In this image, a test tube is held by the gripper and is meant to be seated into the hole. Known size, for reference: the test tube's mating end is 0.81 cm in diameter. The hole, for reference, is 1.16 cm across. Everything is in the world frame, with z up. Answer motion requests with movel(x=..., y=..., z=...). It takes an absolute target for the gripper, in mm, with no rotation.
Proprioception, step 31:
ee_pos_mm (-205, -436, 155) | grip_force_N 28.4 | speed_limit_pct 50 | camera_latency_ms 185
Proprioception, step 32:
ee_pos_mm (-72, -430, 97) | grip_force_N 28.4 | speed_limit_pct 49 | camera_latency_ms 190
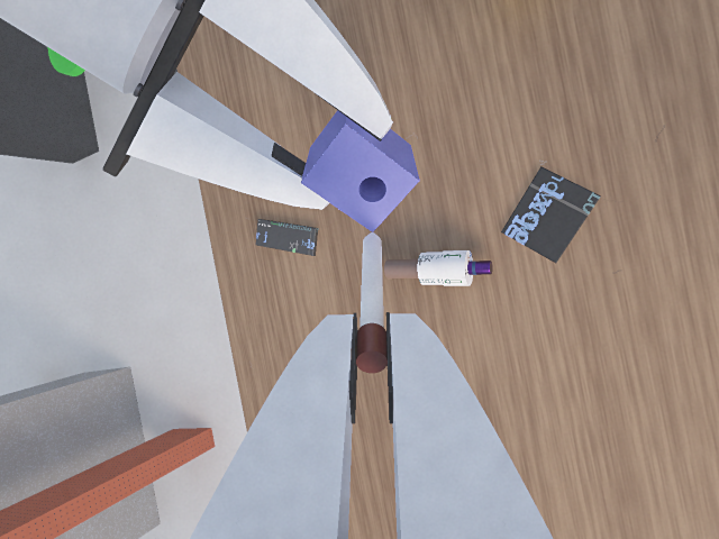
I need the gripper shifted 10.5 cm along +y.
movel(x=-72, y=-325, z=97)

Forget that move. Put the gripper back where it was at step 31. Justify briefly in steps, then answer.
Now at (-72, -430, 97)
Move by (-133, -6, 58)
x: -72 - 133 = -205
y: -430 - 6 = -436
z: 97 + 58 = 155
Answer: movel(x=-205, y=-436, z=155)
